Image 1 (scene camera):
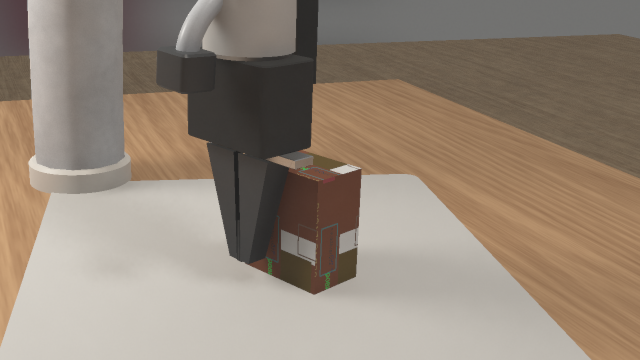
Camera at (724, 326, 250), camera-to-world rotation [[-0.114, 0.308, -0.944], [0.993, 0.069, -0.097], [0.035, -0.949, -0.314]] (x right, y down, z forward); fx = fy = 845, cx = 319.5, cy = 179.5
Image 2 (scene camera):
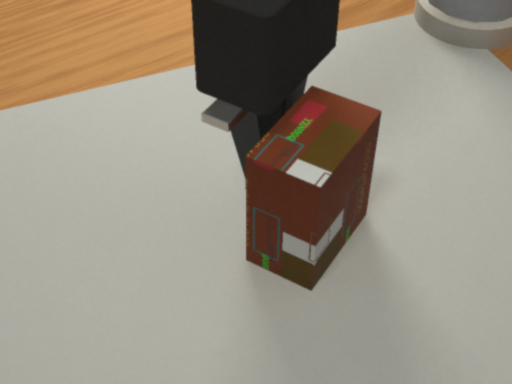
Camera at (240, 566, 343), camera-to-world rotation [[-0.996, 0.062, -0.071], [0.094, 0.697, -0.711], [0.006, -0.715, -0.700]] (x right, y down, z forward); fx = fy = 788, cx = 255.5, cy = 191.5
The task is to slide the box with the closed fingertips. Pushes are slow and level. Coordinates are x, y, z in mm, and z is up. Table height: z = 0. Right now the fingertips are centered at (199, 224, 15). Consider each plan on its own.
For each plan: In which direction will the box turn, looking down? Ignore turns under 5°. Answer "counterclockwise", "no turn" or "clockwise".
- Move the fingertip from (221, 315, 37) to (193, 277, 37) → no turn
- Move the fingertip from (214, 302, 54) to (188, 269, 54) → no turn
